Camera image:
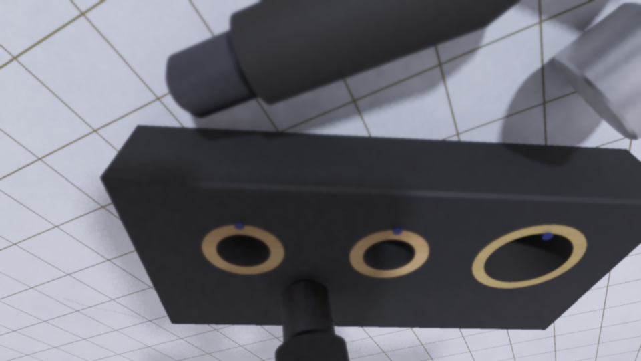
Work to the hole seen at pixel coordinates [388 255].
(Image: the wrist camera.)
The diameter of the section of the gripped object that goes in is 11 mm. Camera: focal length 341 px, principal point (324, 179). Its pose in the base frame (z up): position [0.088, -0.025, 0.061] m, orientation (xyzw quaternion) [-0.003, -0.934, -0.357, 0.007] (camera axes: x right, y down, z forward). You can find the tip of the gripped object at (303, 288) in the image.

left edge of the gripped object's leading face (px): (287, 291)
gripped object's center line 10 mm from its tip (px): (308, 330)
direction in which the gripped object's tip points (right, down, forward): [-0.15, -0.66, 0.74]
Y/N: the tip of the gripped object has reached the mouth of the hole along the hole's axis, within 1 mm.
yes
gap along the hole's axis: 1 mm
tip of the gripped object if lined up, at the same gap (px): (389, 258)
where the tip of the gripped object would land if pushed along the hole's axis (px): (303, 286)
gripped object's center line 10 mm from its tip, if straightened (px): (302, 330)
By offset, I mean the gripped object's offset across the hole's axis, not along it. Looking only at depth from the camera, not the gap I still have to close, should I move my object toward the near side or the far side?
Toward the near side.
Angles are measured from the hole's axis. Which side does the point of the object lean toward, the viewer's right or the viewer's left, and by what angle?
The viewer's left, 8°
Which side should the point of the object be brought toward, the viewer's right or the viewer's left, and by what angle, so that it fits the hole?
The viewer's right, 8°
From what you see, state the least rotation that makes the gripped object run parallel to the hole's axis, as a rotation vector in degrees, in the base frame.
[0, 8, 0]
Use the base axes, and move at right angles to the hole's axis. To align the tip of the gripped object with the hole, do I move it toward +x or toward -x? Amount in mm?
19 mm -x
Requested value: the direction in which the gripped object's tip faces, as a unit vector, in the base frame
[0.13, 0.00, -0.99]
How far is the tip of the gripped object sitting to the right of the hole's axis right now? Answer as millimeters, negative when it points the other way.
-20
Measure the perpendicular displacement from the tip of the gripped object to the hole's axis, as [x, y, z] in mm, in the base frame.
[-18.7, -11.7, 0.0]
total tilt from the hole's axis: 8 deg
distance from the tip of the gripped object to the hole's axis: 22 mm
